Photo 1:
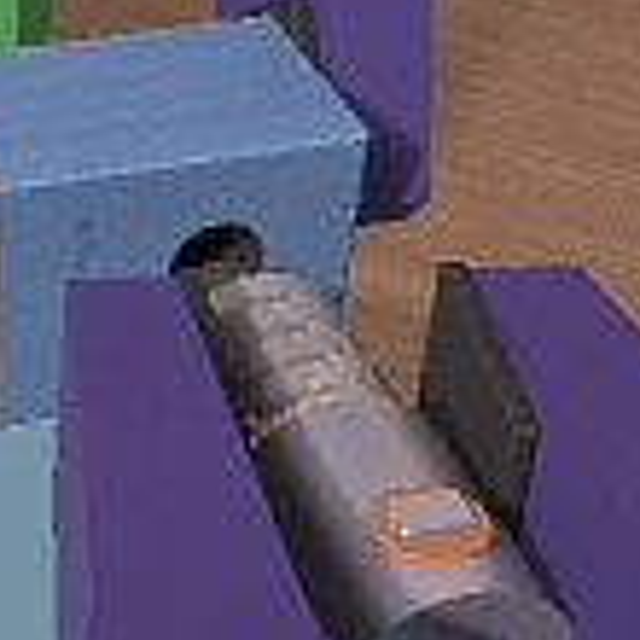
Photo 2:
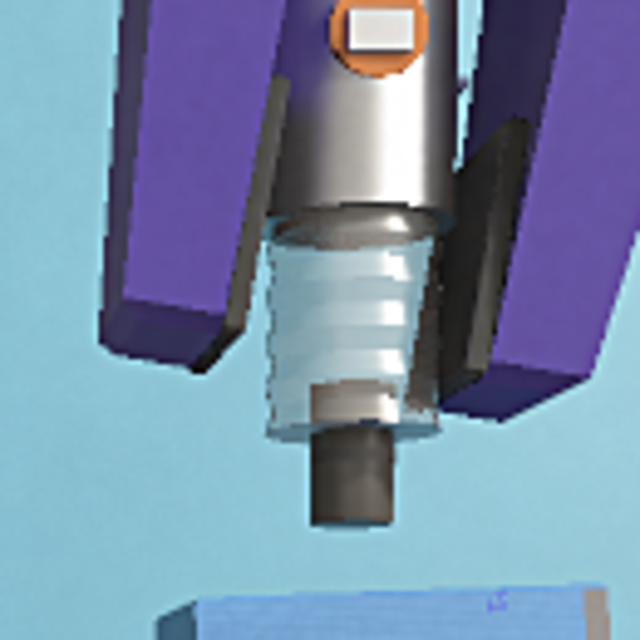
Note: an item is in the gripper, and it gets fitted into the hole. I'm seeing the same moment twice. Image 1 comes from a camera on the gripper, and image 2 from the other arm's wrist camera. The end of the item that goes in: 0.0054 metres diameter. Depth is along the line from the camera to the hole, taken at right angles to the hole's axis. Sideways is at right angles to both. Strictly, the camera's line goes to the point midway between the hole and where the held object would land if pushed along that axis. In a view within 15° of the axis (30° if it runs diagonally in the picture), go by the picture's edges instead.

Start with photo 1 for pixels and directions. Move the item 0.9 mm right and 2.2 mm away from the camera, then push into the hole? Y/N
Yes. It's already straight, so go ahead.
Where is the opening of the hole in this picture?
[216, 266]
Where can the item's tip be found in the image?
[218, 295]
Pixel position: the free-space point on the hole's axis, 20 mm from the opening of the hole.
[348, 457]
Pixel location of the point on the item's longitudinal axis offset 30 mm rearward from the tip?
[413, 618]
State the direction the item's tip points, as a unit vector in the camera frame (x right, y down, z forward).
[-0.19, -0.58, 0.80]
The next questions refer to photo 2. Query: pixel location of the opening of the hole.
[319, 601]
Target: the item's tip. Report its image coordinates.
[351, 524]
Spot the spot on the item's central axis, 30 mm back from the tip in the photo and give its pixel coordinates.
[355, 61]
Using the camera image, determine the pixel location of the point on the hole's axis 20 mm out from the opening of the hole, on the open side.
[308, 296]
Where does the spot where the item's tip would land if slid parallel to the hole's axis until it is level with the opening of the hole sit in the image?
[354, 599]
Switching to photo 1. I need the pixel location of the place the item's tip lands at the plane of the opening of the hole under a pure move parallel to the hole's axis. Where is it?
[189, 253]
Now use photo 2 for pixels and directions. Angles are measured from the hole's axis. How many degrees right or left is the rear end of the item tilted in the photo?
2° right.
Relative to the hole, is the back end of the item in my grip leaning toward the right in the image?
Yes
